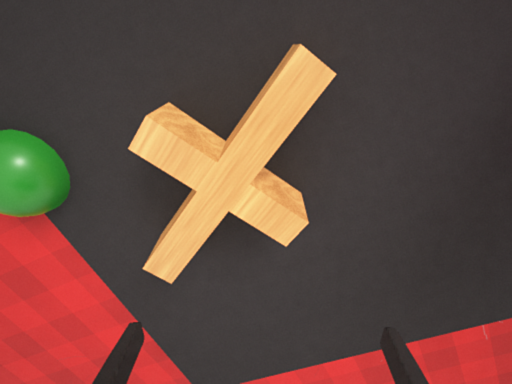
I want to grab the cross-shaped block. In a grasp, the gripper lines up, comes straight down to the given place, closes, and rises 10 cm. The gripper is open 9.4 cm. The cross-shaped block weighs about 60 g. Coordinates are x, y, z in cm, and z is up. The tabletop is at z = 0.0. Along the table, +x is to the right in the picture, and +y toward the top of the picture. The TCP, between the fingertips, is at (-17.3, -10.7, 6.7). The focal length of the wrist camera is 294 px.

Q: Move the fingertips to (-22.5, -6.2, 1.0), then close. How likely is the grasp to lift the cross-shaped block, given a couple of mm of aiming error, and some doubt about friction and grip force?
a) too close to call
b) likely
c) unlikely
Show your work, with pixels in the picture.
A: Open fingertips: (69, 169) and (254, 171)
Their height above the table: 1.0 cm
Way in: a finger hits the cross-shaped block at (254, 198).
Answer: c
